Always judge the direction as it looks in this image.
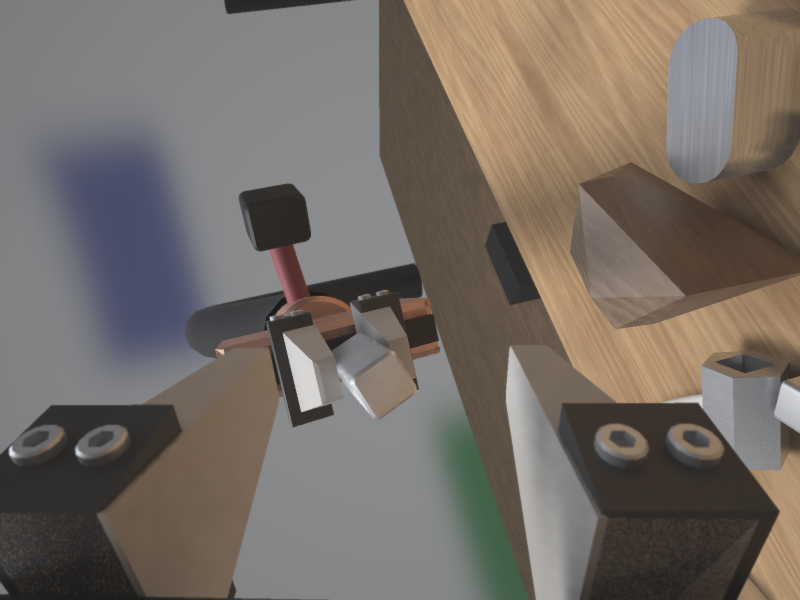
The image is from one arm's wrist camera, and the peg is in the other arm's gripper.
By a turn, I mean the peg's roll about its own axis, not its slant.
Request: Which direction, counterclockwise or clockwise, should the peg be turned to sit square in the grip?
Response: Clockwise
